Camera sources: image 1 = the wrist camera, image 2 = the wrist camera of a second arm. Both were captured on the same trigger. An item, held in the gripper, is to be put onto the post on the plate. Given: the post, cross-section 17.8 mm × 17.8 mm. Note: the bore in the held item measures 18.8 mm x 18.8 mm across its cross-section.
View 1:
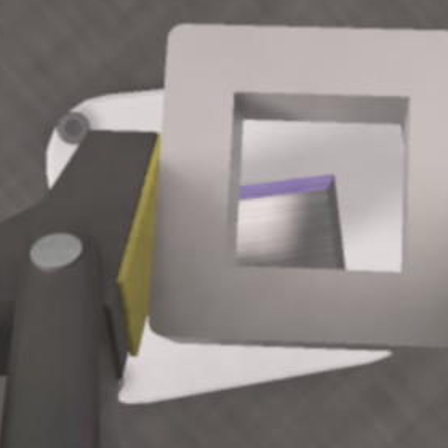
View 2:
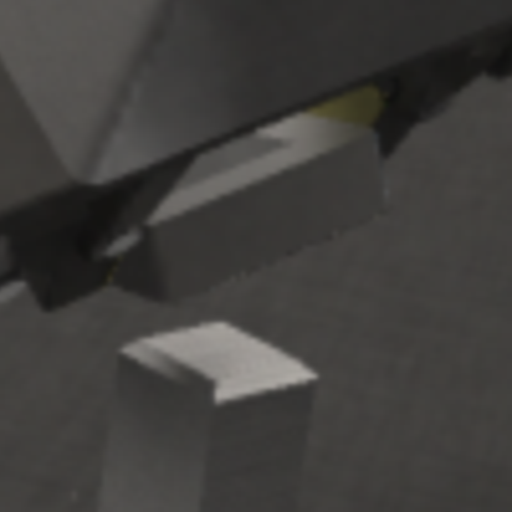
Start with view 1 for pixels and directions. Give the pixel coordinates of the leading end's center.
(320, 200)
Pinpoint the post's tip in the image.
(280, 251)
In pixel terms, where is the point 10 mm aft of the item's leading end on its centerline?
(318, 181)
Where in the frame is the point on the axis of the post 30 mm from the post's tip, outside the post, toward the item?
(351, 268)
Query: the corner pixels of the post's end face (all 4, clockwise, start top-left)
(218, 203), (326, 189), (340, 298), (232, 316)
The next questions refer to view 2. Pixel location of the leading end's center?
(213, 235)
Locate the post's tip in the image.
(219, 350)
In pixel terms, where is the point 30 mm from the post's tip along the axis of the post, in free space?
(252, 123)
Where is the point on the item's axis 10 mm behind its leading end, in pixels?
(195, 162)
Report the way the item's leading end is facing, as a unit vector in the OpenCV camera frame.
[0.24, 0.93, 0.27]
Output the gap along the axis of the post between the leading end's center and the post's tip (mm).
12.9 mm
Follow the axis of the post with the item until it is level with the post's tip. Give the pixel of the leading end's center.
(200, 329)
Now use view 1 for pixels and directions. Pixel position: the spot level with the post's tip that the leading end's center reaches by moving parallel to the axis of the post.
(293, 200)
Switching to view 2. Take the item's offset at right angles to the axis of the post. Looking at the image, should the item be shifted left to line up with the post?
No
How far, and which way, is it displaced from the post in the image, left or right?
2.8 mm left
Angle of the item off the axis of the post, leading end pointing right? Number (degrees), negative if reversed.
+21
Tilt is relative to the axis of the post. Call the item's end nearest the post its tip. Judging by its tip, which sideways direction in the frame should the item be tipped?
Left
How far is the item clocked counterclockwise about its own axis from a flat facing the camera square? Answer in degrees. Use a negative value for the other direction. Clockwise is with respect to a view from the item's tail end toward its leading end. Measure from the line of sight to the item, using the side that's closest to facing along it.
+28
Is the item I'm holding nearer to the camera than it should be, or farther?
It's farther than it should be.
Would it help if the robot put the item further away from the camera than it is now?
No
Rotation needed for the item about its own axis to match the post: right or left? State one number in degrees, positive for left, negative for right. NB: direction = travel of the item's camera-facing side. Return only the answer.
-11
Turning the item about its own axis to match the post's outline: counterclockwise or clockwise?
Counterclockwise
